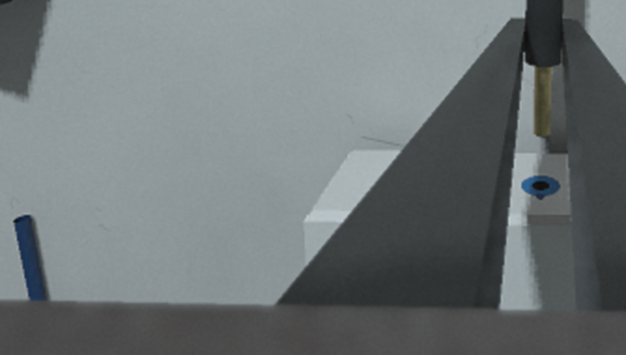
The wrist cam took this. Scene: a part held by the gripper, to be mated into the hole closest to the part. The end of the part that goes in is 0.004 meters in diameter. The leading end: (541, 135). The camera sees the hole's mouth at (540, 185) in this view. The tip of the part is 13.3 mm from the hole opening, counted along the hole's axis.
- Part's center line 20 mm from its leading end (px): (543, 52)
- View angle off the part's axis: 64 degrees
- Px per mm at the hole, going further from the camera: 2.2
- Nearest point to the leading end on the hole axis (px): (541, 133)
